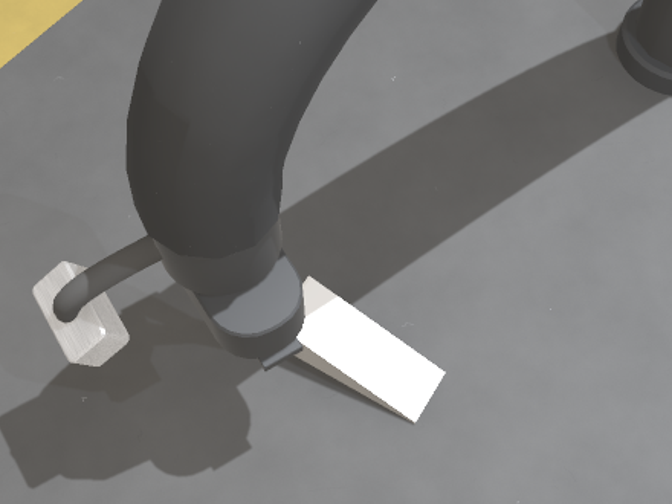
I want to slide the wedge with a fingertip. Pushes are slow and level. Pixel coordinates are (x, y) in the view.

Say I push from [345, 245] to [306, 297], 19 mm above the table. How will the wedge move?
It slides, and turns counterclockwise by about 10° (seen from above).
